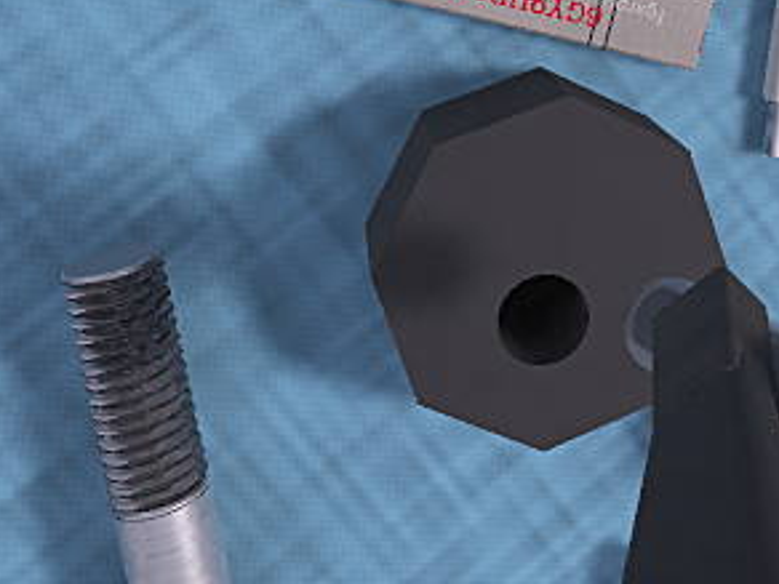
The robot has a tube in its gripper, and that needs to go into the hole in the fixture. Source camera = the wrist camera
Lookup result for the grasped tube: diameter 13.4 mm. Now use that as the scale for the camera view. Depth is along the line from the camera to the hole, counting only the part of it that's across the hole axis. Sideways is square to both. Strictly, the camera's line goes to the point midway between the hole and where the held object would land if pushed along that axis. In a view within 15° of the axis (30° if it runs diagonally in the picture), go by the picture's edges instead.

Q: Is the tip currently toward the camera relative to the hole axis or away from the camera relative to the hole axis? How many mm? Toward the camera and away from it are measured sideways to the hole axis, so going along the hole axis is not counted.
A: toward, 3.4 mm
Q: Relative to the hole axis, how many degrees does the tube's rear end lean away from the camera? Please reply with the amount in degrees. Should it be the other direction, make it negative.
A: -6
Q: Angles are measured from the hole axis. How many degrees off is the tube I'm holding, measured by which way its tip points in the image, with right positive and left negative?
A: -8°
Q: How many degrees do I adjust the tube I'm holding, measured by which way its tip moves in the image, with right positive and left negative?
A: 8°
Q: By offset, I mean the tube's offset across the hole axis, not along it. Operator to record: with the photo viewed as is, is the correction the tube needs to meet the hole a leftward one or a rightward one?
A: Leftward
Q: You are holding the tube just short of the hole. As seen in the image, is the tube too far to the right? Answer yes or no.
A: Yes
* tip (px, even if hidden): [667, 324]
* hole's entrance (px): [543, 320]
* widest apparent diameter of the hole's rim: 95 px
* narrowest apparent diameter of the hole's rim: 87 px
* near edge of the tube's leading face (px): [645, 288]
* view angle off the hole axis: 22°
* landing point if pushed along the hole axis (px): [613, 251]
